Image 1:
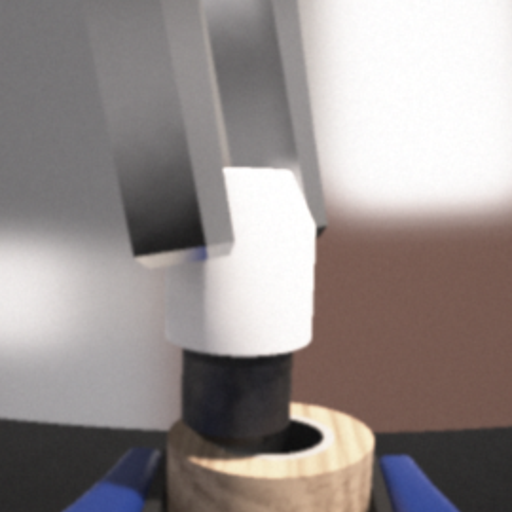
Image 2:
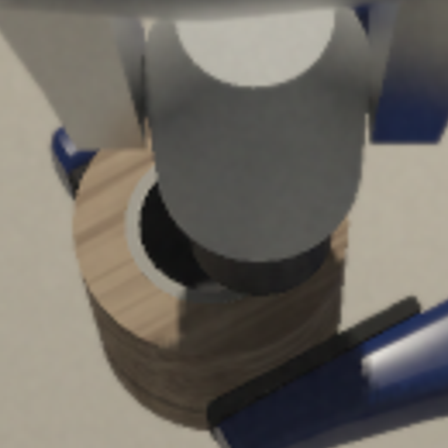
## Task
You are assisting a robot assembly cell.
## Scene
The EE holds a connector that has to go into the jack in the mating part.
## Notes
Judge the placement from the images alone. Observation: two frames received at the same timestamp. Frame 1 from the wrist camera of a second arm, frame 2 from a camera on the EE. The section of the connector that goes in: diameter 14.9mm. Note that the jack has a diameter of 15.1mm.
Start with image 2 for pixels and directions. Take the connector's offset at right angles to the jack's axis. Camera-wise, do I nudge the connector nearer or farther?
farther
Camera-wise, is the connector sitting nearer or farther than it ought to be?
nearer
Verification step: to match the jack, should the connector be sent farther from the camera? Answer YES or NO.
YES
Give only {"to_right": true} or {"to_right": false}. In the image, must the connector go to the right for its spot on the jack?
{"to_right": false}
